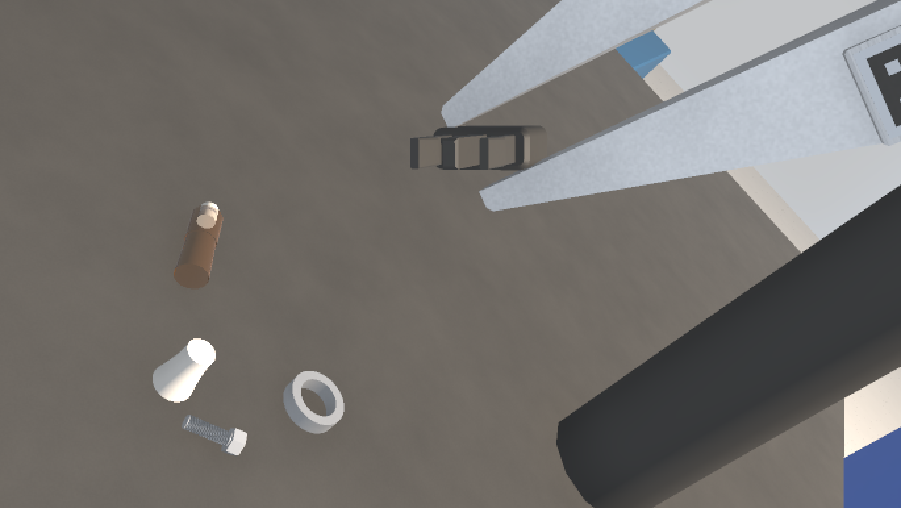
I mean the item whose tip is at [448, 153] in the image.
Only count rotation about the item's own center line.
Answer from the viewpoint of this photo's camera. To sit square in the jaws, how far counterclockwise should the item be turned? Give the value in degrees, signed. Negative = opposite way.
25
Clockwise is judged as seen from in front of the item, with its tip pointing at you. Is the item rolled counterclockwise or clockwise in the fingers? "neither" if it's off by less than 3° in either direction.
Clockwise
